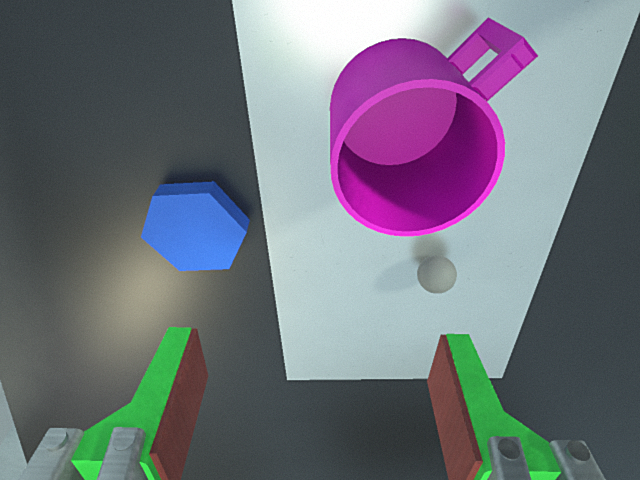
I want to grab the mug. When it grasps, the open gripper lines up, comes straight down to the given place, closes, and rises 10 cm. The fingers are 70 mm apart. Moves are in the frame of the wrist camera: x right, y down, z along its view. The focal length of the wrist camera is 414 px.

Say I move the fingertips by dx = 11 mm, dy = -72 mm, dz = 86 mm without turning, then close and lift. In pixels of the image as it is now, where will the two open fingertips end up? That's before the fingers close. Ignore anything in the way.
[272, 166] and [409, 169]

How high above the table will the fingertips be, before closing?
79 mm

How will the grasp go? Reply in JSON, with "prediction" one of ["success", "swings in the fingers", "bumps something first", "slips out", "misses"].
{"prediction": "success"}

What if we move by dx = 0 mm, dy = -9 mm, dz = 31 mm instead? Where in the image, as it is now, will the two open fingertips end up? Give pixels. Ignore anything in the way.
[226, 306] and [411, 310]

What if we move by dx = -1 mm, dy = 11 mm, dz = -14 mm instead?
[184, 407] and [443, 413]

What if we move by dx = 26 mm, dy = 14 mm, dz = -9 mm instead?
[287, 408] and [534, 414]
